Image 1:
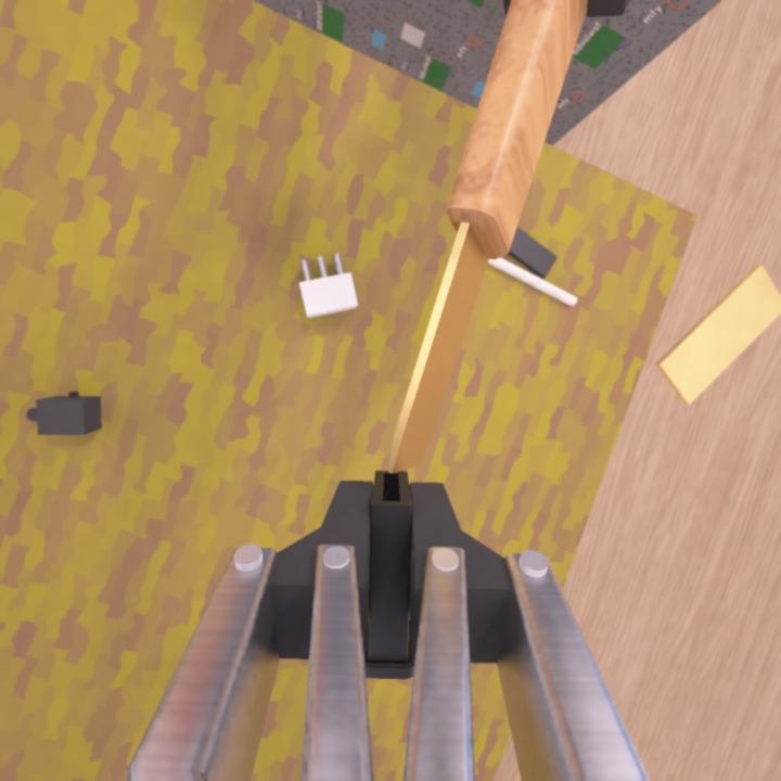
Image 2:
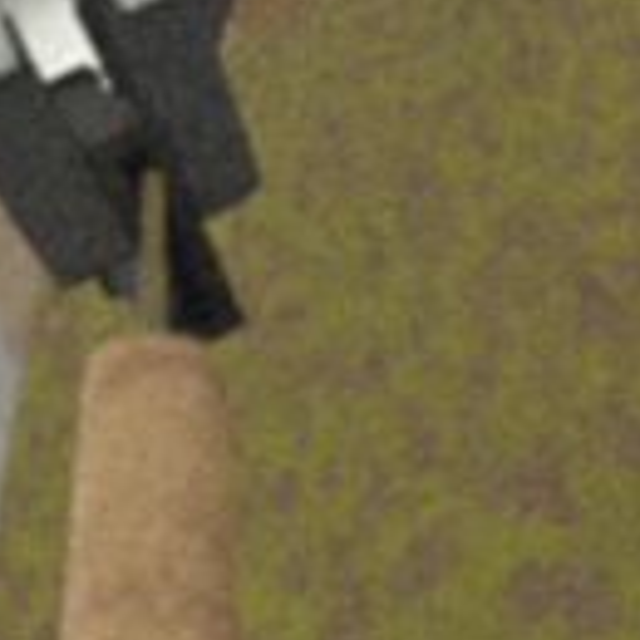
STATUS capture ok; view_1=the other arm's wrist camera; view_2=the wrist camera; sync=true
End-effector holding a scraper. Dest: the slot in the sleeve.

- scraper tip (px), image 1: (404, 468)
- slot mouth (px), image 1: (391, 485)
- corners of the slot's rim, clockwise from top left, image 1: (384, 472), (398, 473), (400, 501), (382, 501)
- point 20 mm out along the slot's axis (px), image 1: (393, 400)
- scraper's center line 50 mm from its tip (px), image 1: (472, 255)
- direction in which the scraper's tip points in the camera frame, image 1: [-0.30, 0.95, 0.06]
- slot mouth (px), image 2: (169, 238)
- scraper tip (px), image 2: (150, 244)
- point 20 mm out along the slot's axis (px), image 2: (221, 279)
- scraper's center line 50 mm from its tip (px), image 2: (149, 444)
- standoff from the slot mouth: 4.5 mm
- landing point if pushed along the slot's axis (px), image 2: (139, 235)
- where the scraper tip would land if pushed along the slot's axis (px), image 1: (404, 488)
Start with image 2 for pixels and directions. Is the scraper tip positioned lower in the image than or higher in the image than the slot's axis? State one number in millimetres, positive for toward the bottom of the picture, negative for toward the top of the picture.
-0.5
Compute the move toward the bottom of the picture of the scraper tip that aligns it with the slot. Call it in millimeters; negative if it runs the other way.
0.5
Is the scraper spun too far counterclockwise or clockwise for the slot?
Clockwise
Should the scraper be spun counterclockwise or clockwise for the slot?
Counterclockwise
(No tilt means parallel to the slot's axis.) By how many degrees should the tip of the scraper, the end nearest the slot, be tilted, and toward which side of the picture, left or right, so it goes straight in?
14° to the left
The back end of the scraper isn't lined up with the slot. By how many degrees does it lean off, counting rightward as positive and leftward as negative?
-14°
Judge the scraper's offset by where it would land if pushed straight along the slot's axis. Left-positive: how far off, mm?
3.4 mm
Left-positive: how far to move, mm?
-3.4 mm
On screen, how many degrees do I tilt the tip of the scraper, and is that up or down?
7°, down
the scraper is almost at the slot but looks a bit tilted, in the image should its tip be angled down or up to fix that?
its tip should be angled down.
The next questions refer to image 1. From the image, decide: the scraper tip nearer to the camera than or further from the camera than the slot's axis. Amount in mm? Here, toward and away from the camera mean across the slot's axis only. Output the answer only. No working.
nearer, 1.7 mm
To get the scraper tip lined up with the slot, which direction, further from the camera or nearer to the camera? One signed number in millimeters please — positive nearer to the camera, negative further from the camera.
-1.7
